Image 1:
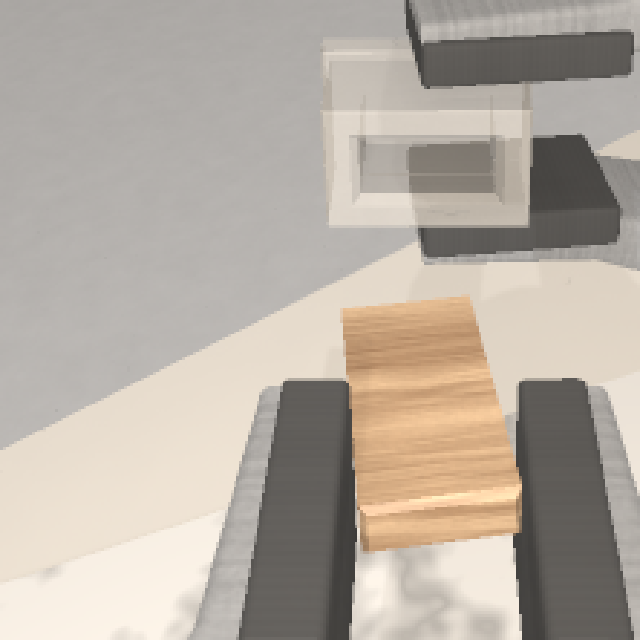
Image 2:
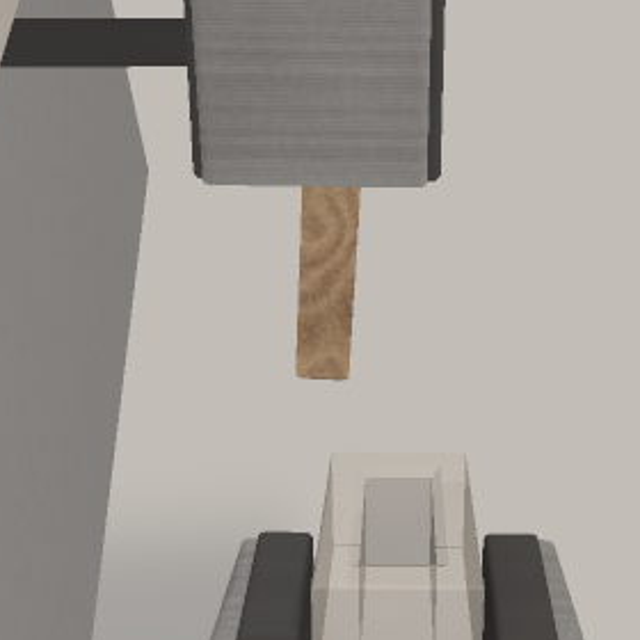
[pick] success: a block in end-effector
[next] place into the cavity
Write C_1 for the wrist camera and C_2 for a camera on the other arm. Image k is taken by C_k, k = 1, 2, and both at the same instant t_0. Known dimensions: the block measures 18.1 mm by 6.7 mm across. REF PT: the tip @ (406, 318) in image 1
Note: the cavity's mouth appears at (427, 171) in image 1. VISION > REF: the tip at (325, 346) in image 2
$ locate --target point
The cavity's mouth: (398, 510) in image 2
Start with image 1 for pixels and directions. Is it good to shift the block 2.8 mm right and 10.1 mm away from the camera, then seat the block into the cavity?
Not yet. That move goes the wrong way. Tilt the block's rear end 7° left and 4° away from the camera, pivoting on its tip. Move the block 2.8 mm right and 10.1 mm towards the camera. Then guide it straight in.

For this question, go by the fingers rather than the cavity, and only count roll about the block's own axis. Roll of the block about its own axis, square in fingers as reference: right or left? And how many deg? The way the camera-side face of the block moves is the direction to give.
2° left

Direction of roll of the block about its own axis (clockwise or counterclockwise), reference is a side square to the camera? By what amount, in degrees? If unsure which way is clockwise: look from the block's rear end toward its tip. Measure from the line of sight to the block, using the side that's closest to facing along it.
5° clockwise
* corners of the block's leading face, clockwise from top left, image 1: (347, 309), (462, 297), (463, 327), (349, 339)
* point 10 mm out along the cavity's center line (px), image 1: (427, 206)
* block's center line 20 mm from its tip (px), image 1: (422, 412)
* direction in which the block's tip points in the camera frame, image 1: [-0.11, -0.36, 0.93]
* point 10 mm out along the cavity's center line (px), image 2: (398, 446)
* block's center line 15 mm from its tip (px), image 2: (330, 246)
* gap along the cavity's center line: 23.4 mm
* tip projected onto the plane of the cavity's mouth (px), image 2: (328, 497)
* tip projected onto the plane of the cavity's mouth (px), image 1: (408, 224)
